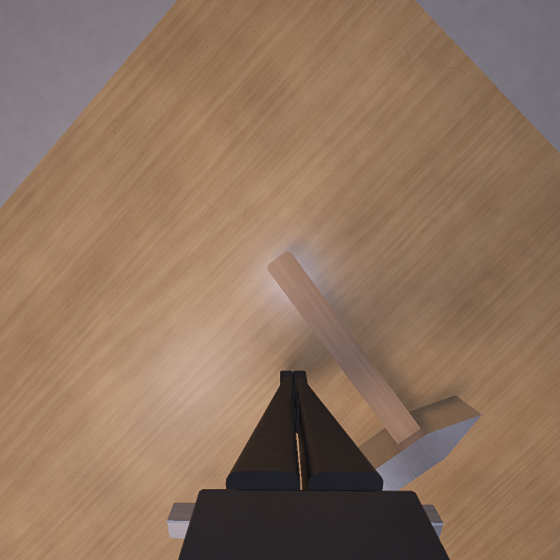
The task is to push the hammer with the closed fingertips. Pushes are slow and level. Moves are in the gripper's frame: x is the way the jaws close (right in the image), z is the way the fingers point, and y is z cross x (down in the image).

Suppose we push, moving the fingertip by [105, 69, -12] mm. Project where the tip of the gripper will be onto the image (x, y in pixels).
[435, 474]

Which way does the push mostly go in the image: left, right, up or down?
right

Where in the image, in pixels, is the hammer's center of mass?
[402, 433]

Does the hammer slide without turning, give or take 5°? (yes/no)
no

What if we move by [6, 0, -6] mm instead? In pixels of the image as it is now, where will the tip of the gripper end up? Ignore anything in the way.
[302, 386]

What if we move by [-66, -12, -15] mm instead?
[189, 380]

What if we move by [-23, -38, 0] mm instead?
[259, 331]

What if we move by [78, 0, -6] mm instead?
[407, 387]

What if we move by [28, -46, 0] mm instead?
[336, 321]
